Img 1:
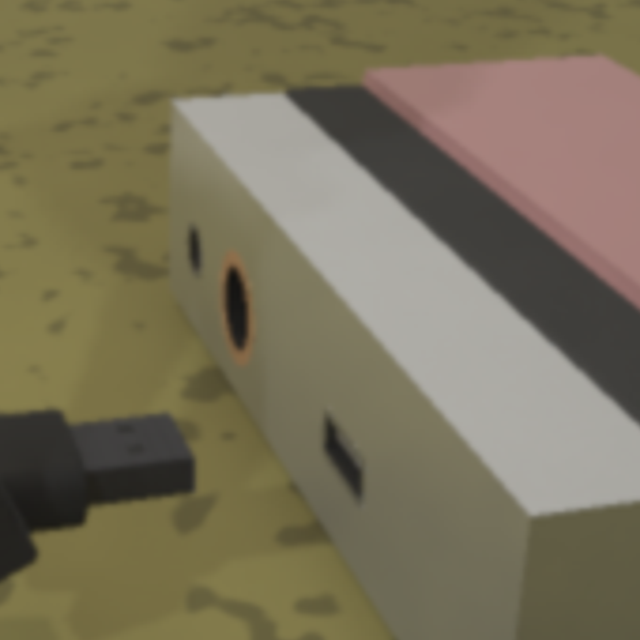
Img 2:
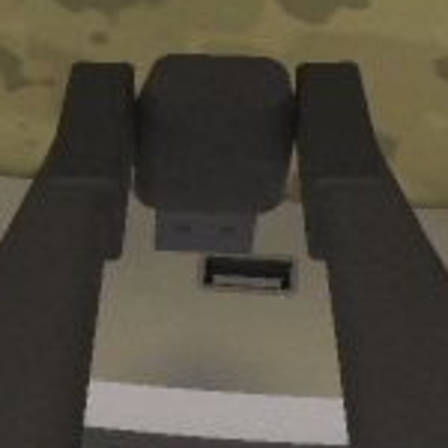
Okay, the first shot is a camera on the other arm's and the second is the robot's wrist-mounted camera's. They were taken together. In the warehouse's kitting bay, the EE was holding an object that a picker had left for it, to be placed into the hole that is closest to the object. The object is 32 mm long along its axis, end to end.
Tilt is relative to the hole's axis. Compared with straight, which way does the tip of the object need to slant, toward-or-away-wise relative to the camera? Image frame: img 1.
Away from the camera

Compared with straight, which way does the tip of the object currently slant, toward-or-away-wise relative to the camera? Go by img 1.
Toward the camera

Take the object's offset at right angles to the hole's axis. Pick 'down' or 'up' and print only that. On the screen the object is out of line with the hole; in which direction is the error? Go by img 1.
up

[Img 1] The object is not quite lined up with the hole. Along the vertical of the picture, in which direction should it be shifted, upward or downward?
Downward

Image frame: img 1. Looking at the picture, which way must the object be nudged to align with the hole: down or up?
Down

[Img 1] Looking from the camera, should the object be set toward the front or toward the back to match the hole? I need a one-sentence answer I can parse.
It should be set toward the back.
